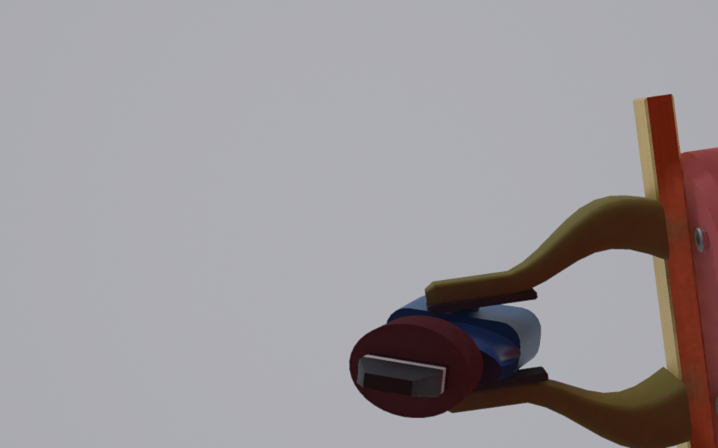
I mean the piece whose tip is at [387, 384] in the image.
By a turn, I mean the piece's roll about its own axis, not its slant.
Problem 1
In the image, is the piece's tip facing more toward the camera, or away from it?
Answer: toward

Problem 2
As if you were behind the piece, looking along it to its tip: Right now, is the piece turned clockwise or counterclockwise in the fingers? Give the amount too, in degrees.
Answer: counterclockwise, 13°

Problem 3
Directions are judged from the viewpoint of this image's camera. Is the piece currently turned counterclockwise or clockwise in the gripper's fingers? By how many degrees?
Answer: clockwise, 13°

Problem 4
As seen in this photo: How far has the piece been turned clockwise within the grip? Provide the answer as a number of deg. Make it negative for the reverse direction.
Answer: 13

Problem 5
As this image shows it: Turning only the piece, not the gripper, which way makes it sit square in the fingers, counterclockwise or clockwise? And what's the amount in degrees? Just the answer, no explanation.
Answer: counterclockwise, 13°
